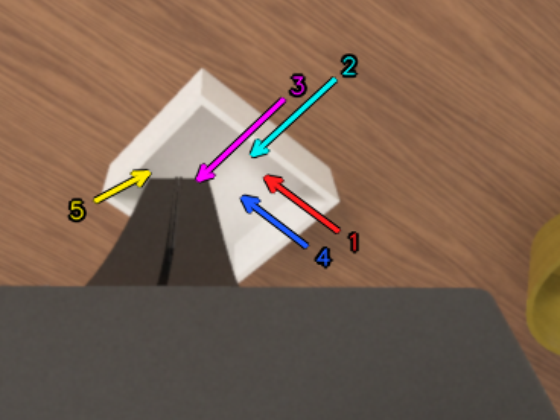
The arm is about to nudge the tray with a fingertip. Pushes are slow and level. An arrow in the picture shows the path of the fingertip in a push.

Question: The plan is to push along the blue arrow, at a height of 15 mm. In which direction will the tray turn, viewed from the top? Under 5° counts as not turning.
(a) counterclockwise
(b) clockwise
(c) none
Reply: c
